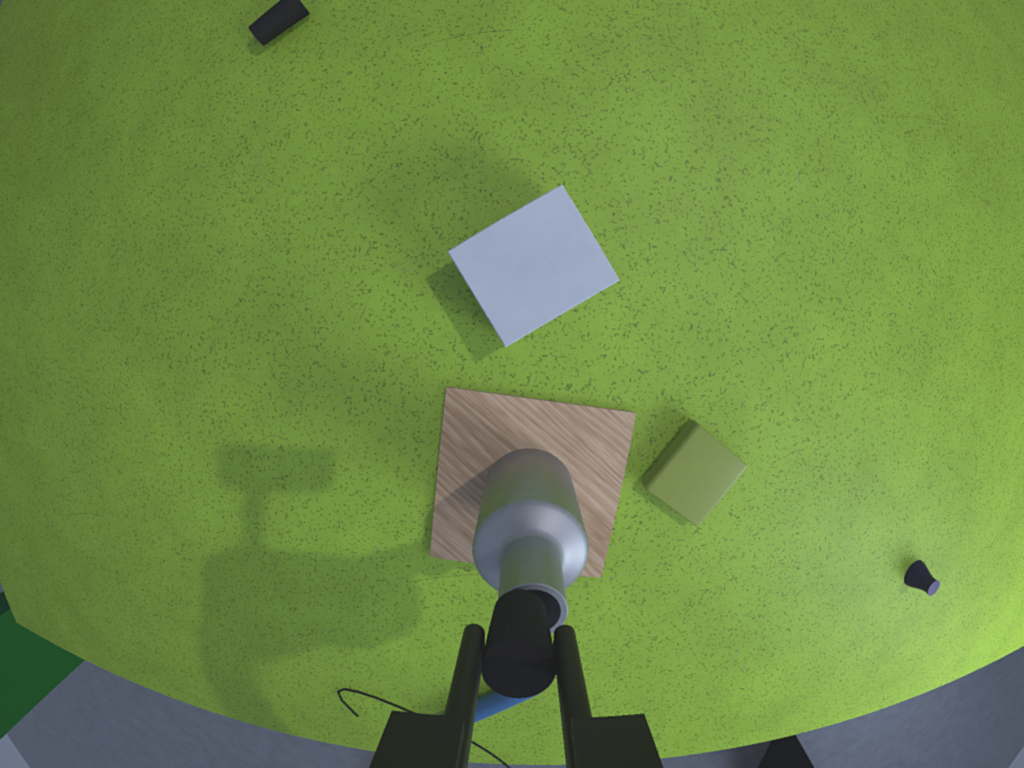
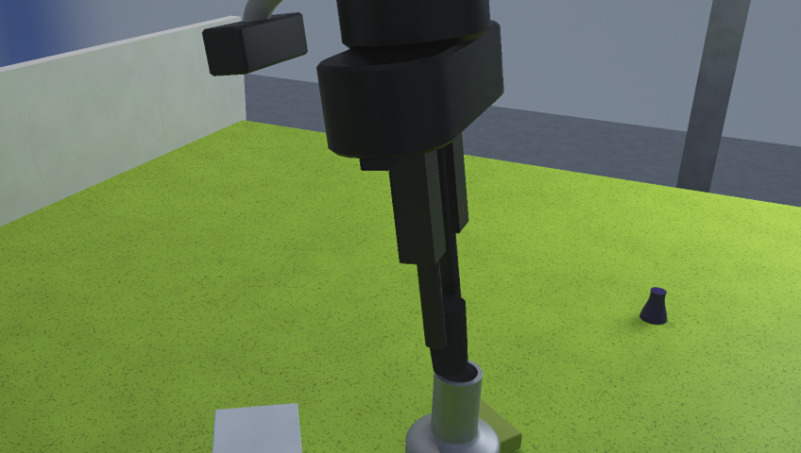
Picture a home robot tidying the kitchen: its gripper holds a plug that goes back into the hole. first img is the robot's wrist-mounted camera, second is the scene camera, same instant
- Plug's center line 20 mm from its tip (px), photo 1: (519, 638)
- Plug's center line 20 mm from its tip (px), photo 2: (447, 336)
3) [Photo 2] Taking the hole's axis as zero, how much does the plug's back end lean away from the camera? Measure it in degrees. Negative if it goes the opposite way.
2
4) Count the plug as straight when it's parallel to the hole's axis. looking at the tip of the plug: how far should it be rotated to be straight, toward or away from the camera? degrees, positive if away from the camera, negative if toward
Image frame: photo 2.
+2°
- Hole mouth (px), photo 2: (458, 371)
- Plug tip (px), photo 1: (519, 612)
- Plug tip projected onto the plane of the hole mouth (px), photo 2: (450, 374)
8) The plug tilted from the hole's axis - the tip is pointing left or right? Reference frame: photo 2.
Right
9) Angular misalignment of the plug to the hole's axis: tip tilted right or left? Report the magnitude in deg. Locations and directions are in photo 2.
8° right
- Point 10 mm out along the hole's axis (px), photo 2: (459, 356)
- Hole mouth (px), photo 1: (532, 612)
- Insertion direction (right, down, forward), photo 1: [0.02, -0.16, 0.99]
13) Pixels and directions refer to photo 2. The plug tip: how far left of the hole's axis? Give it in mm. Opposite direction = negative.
4.6
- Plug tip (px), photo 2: (450, 367)
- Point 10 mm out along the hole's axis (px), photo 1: (532, 627)
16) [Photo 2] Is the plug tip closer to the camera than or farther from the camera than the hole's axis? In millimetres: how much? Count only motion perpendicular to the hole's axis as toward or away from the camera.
4.0 mm closer
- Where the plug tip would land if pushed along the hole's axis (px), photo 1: (519, 605)
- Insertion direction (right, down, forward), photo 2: [-0.03, 0.91, 0.41]
